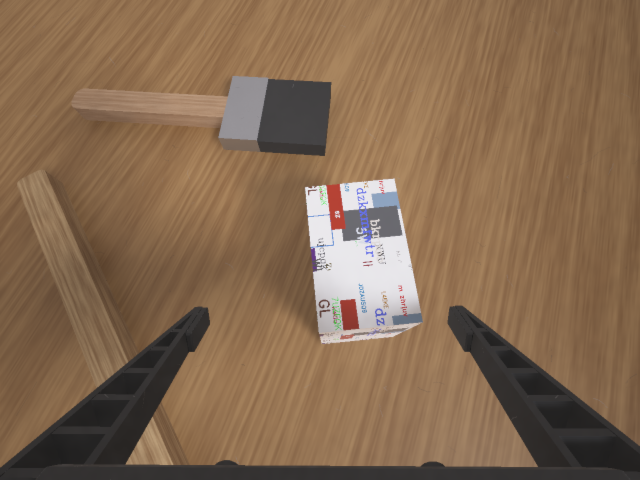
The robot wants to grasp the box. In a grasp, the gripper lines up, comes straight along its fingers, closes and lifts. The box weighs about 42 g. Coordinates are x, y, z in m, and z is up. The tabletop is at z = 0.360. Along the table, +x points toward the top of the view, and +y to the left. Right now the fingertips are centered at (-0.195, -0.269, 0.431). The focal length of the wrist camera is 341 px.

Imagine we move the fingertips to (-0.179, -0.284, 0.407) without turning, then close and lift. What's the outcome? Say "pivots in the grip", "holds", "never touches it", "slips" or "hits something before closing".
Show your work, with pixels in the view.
Open fingertips: (262, 288) and (459, 287)
Their height above the table: 0.047 m
Way in: clear.
The fingers overlap it by 0.027 m from their tips.
Width at the pads: 0.041 m
Once gripped, the pads press on it about 5° from head-on.
Weight: about 42 g
Center of mass: (353, 270)
The pads can hold that.
Answer: holds
